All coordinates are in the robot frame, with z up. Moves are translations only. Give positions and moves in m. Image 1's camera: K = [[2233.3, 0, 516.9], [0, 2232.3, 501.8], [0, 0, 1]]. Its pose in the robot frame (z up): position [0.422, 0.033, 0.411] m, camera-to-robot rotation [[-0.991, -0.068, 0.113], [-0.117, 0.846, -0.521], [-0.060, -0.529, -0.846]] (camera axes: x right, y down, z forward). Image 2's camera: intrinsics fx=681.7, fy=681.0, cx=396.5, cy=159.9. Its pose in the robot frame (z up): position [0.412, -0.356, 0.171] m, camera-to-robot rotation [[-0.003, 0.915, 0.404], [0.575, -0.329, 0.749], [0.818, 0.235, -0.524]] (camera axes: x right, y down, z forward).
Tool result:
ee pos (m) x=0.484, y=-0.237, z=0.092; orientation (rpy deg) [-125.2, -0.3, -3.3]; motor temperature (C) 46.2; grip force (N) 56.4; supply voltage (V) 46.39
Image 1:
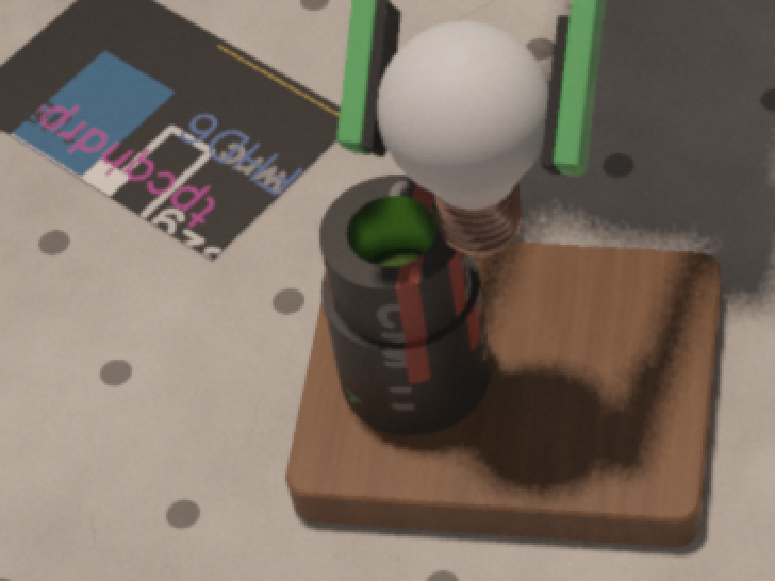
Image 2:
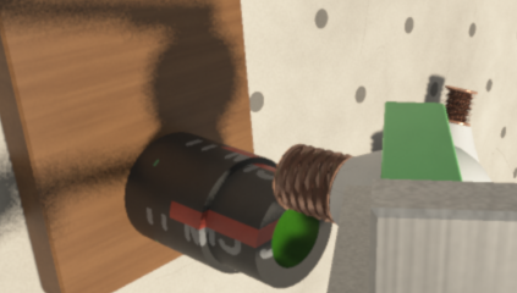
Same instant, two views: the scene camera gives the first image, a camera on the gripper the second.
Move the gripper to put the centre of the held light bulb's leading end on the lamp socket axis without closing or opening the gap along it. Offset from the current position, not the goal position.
x=0.018, y=0.002, z=0.000

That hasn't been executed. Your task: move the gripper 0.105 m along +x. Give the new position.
x=0.589, y=-0.237, z=0.092
